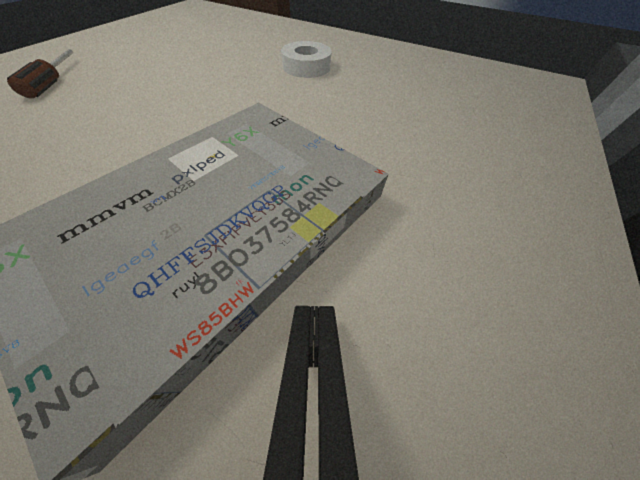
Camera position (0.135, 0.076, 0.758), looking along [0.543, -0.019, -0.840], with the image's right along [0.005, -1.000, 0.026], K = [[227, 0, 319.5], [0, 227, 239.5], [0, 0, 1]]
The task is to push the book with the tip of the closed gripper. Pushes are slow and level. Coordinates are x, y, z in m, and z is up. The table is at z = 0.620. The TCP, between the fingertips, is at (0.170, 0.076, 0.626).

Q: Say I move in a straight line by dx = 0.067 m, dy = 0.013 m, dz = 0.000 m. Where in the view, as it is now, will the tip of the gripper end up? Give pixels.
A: (298, 220)

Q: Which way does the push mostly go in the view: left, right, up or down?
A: up

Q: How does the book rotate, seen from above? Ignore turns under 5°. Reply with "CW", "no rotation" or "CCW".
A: CCW
